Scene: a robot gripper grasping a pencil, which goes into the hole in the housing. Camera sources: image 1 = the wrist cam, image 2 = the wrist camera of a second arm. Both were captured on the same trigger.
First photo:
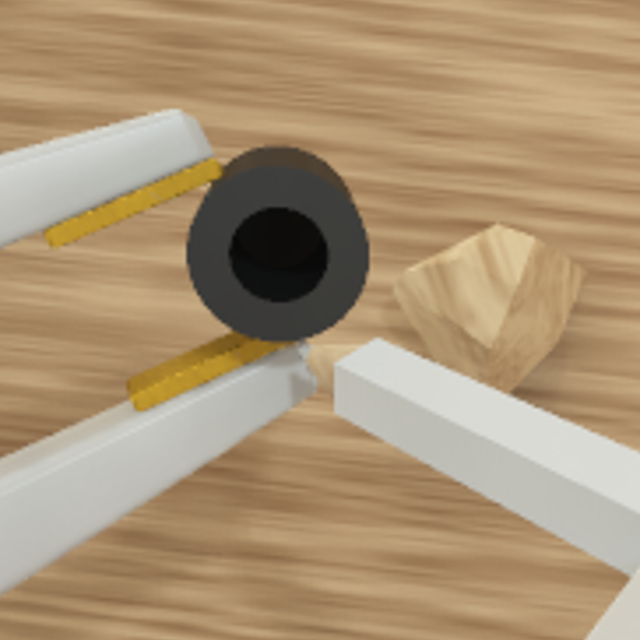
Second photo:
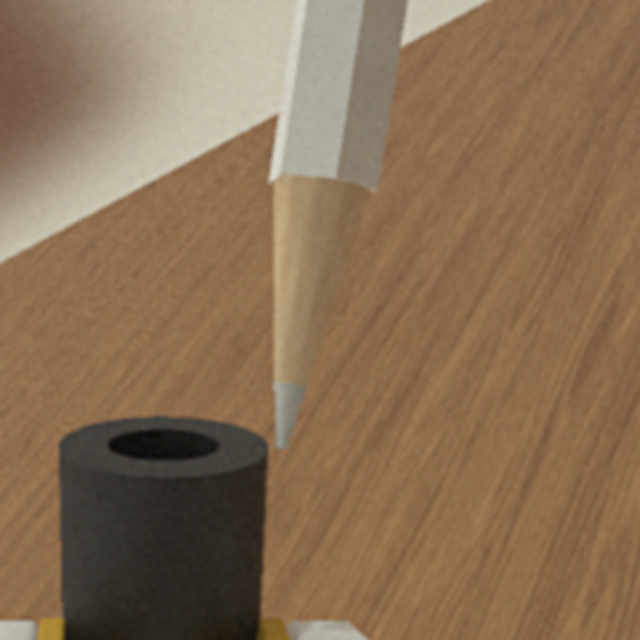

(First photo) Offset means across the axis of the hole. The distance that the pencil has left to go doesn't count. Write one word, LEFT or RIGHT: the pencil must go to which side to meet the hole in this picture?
LEFT

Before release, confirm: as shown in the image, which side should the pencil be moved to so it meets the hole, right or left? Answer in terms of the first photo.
Left

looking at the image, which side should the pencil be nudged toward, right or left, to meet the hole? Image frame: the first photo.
left

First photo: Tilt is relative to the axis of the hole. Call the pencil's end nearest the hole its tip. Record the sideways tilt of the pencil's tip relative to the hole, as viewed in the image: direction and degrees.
Left, 17°

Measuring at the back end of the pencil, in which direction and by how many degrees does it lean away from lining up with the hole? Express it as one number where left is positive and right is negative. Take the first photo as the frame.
-17°

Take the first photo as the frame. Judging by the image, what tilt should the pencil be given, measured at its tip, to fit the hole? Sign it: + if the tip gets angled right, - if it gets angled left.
17°

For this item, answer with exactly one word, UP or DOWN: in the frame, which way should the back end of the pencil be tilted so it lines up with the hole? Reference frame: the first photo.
UP

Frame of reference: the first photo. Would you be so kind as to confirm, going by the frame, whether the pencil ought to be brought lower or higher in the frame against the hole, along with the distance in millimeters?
Higher, 10.4 mm
